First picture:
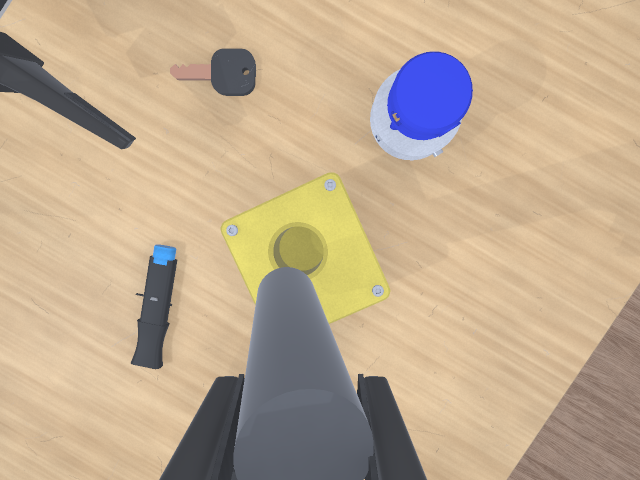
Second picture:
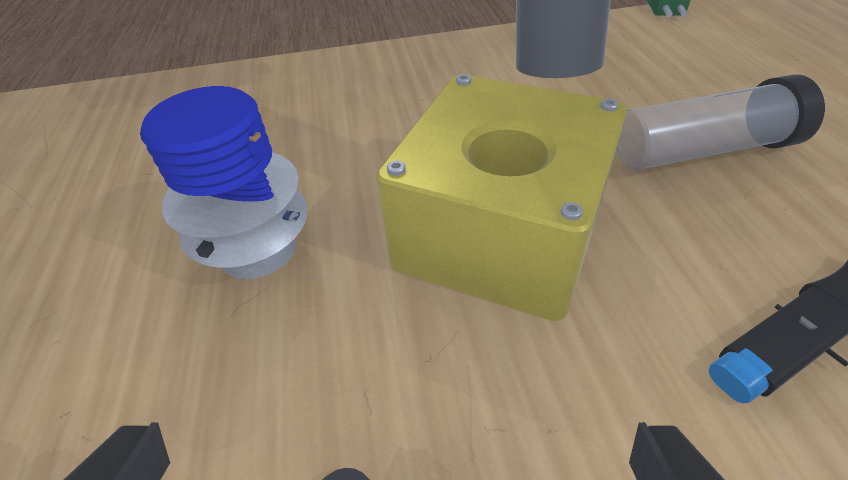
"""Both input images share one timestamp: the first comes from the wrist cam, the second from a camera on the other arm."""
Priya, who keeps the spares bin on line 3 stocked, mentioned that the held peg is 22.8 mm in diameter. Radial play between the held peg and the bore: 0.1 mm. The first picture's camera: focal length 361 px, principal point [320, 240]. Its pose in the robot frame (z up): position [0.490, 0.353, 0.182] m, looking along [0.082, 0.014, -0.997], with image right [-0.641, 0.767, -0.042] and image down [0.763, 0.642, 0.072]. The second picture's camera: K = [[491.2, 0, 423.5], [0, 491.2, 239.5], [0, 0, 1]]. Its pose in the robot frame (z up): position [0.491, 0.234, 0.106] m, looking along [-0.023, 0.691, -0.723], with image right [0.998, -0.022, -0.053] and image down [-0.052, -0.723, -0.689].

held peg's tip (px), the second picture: [558, 63]
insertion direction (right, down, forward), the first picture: [0.04, -0.07, 1.00]
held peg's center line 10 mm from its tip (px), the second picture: [561, 24]
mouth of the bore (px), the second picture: [508, 146]

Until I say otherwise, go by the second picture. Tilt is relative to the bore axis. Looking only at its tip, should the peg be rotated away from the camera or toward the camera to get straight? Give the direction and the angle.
Away from the camera, 9°

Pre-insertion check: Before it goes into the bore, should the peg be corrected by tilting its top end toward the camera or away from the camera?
Its top end should be tilted 9° toward the camera.
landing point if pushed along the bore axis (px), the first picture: [292, 285]
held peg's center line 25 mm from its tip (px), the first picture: [289, 317]
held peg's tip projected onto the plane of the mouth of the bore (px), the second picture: [548, 128]

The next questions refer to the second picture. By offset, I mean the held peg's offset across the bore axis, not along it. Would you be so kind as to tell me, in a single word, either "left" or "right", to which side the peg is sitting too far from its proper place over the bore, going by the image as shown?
right
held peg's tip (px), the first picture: [286, 295]
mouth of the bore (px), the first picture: [297, 252]
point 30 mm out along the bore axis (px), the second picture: [517, 45]
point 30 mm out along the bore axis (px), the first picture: [289, 260]

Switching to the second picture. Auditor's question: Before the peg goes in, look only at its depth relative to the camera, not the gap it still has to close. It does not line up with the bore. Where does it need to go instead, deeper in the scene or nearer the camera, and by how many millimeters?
Nearer the camera, 10.5 mm
